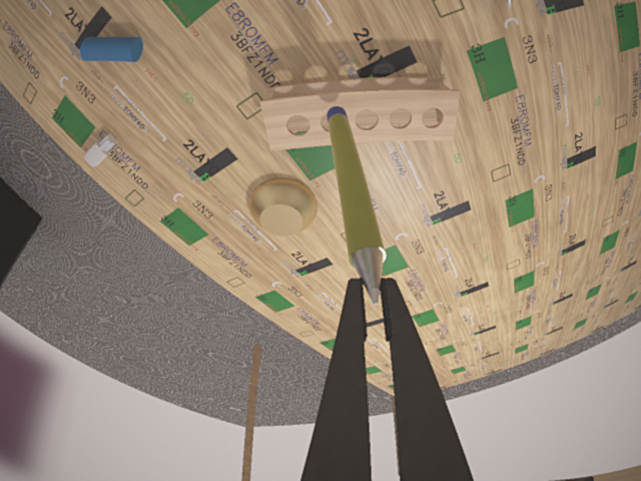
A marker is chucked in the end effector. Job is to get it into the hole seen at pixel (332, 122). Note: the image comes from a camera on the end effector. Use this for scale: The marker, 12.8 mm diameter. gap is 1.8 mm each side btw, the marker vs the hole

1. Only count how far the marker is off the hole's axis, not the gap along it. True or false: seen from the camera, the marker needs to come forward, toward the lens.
False
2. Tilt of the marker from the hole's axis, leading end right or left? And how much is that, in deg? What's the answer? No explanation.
Left, 3 degrees
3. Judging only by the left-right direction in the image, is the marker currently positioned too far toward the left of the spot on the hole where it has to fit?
No
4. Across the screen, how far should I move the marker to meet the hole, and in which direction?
3.1 mm to the left
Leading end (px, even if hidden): (336, 114)
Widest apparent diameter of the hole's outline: 24 px
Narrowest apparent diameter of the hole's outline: 21 px
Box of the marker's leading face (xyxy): [328, 106, 344, 121]
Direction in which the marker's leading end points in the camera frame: [-0.05, -0.72, 0.69]
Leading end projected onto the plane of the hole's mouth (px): (335, 108)
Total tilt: 3 degrees
